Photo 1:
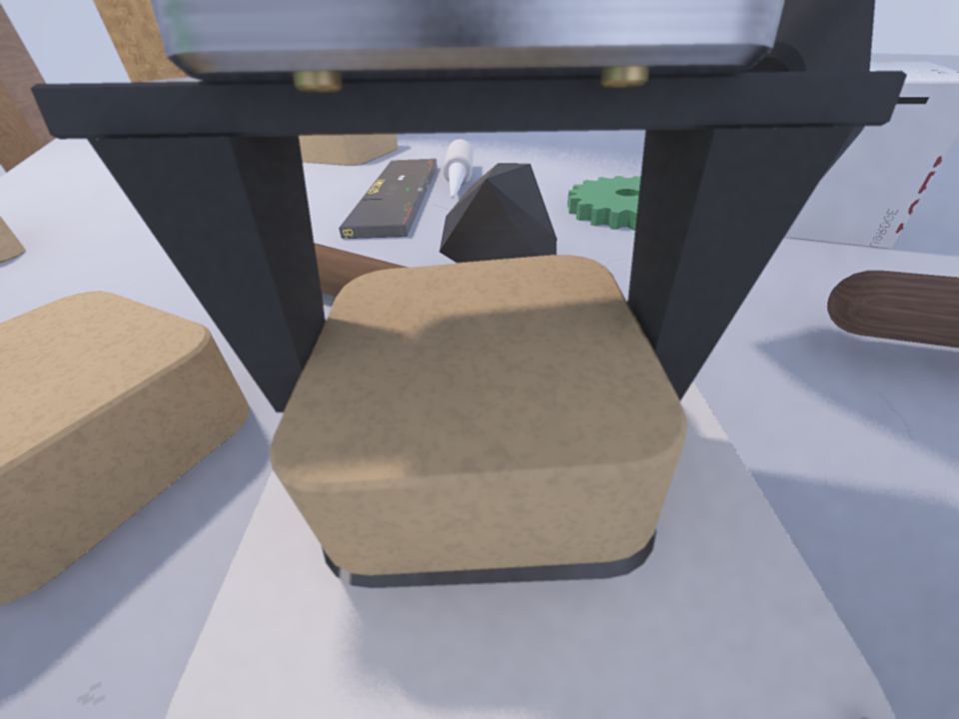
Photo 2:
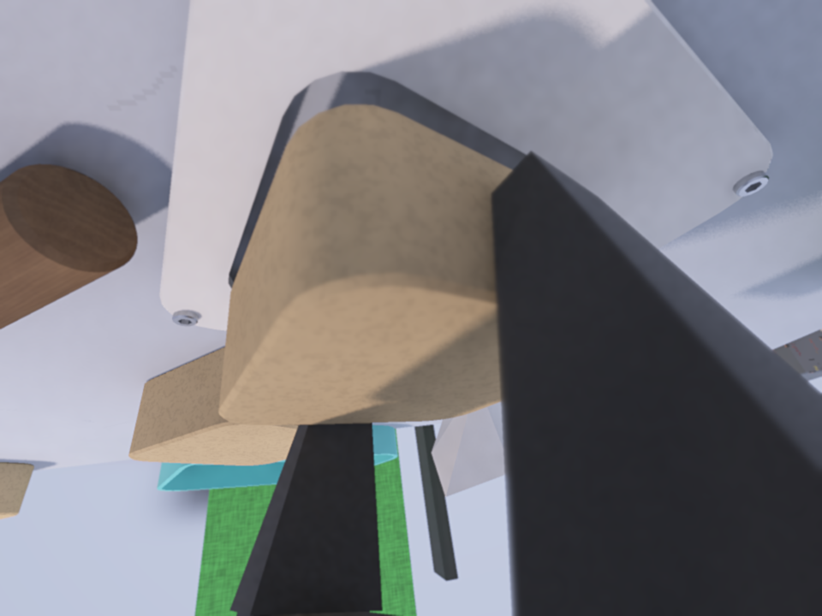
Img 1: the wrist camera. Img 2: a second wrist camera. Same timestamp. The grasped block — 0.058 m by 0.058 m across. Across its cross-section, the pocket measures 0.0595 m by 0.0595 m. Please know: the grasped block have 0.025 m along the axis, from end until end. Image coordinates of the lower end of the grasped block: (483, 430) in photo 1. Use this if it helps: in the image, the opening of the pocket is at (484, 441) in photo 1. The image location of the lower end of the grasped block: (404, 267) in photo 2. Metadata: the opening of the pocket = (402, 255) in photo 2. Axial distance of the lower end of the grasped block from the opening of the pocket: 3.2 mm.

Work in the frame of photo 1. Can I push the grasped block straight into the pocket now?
Yes. It's lined up and straight, so slide it straight in.
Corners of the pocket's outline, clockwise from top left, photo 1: (371, 361), (592, 350), (676, 576), (305, 591)
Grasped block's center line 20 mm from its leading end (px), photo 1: (475, 357)
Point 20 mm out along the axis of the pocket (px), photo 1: (479, 369)
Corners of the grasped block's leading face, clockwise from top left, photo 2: (319, 77), (607, 219), (434, 336), (227, 309)
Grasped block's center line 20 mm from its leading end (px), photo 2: (418, 361)
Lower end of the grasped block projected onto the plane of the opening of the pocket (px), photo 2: (402, 255)
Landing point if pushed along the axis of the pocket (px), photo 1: (484, 440)
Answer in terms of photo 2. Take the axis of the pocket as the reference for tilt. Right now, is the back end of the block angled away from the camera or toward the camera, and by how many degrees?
Away from the camera, 2 degrees
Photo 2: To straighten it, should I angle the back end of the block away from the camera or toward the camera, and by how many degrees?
Toward the camera, 2 degrees
